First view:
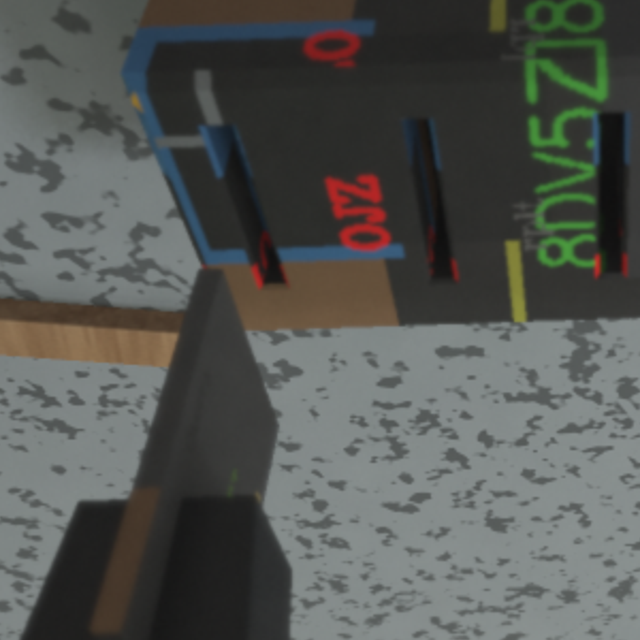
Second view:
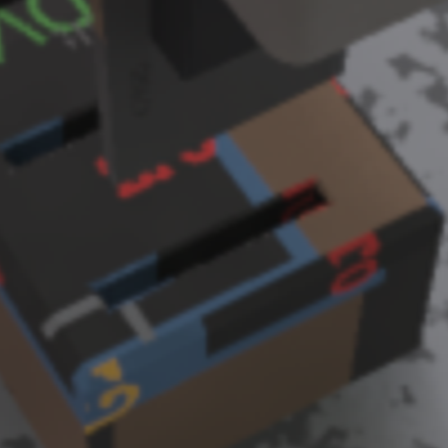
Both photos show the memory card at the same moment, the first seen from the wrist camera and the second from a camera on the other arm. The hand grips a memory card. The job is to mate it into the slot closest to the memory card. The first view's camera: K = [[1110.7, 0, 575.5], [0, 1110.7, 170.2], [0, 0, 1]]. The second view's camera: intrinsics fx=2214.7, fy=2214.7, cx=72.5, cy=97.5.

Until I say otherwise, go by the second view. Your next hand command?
Tilt the memory card's tail end 2° to the right, pivoting on its leading end. Shift the memory card 0.6 mm to the left and 2.6 mm toward the viewer. Then guide it straight in.
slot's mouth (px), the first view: (248, 213)
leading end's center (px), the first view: (242, 351)
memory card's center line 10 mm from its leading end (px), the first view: (219, 443)
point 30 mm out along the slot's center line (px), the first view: (184, 481)
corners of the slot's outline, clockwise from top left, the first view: (204, 128), (231, 127), (286, 286), (262, 287)
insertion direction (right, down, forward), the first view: [-0.03, -0.72, 0.69]
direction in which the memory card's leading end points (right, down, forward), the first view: [-0.02, -0.69, 0.73]
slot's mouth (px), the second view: (213, 242)
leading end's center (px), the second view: (226, 122)
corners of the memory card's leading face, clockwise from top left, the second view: (105, 172), (332, 58), (345, 73), (116, 189)
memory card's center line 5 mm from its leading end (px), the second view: (226, 89)
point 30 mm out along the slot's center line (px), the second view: (224, 44)
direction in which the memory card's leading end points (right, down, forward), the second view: [0.06, 0.58, 0.81]
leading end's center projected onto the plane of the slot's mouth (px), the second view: (220, 221)
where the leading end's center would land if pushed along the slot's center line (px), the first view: (269, 225)
